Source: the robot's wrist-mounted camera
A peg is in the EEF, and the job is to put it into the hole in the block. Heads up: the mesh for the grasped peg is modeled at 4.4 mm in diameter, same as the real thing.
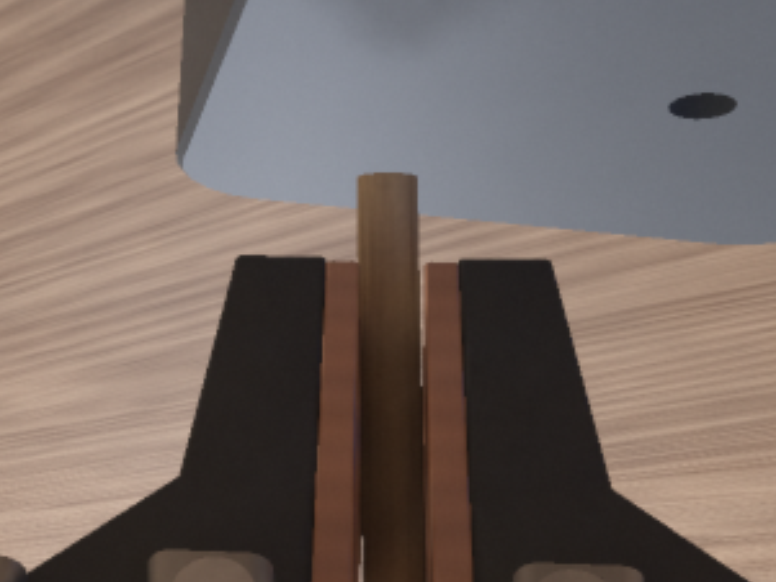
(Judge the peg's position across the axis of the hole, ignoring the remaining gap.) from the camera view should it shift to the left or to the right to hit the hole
to the right
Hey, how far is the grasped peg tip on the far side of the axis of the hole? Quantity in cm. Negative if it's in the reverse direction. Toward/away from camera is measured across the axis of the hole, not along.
-0.53
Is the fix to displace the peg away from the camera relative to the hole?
Yes
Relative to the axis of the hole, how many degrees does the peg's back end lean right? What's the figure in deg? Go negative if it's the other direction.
0
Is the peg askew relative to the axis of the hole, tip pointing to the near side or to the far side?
Near side
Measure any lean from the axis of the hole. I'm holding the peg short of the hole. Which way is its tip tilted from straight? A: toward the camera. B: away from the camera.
A
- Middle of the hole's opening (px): x=702, y=106
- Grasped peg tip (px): x=386, y=177
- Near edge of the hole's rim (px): x=704, y=93
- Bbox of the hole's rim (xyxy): [668, 93, 737, 119]
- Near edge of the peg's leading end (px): x=383, y=172
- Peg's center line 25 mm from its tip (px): x=393, y=530
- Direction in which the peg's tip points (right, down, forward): [0.01, -0.97, 0.22]
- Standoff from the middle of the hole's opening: 0.70 cm
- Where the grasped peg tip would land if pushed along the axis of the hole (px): x=387, y=89
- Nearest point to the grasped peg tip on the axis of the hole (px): x=710, y=194
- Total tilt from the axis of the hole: 12 deg
